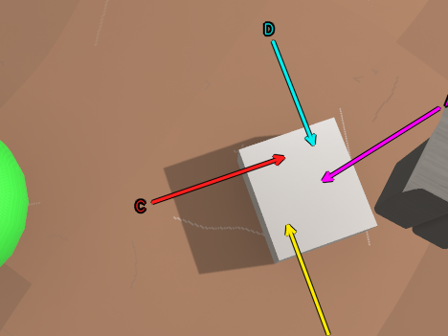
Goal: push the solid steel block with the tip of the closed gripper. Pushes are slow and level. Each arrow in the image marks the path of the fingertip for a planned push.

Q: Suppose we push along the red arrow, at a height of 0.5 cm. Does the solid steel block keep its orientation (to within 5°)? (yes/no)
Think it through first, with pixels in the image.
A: The push goes from (152, 202) to (282, 157).
In the image, it goes mostly right.
The center of mass is at (303, 191).
The push's line passes above the center of mass.
Pushing right, above the center of mass, turns it clockwise.
Answer: no
